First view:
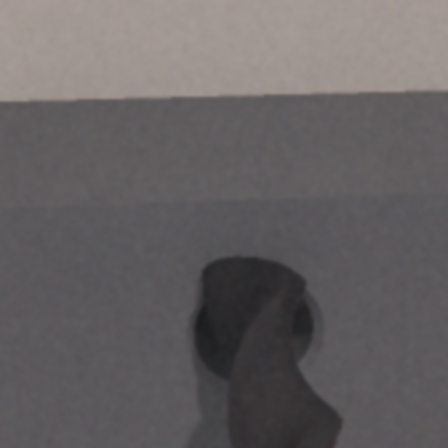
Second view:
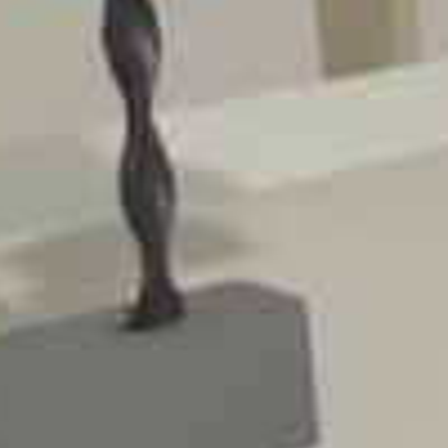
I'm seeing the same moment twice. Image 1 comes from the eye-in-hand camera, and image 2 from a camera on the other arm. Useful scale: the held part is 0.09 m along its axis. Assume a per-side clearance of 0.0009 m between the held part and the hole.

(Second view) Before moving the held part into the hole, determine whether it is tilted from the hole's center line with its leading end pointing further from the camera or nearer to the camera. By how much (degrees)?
3° nearer
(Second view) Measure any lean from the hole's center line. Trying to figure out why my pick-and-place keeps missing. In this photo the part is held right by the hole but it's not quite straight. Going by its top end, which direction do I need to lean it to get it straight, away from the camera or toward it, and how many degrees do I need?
Toward the camera, 3°
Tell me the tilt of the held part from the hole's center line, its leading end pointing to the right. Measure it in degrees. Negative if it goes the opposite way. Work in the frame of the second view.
-1
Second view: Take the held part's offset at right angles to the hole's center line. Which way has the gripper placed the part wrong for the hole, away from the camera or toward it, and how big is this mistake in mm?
Toward the camera, 5 mm.
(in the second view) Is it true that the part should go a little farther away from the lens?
Yes
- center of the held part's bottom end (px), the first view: [252, 277]
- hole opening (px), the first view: [255, 335]
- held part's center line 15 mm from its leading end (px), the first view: [272, 366]
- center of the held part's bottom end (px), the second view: [160, 320]
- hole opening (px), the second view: [141, 322]
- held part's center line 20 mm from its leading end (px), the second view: [146, 190]
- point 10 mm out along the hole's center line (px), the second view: [133, 260]
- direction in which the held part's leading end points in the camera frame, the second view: [0.09, 0.94, 0.34]
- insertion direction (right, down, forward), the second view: [0.11, 0.91, 0.39]
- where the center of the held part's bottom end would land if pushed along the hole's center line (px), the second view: [161, 328]
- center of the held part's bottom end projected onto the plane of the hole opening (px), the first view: [250, 271]
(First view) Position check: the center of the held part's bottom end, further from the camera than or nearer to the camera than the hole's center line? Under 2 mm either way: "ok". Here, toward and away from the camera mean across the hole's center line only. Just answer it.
nearer
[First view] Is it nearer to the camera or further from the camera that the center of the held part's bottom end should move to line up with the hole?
further
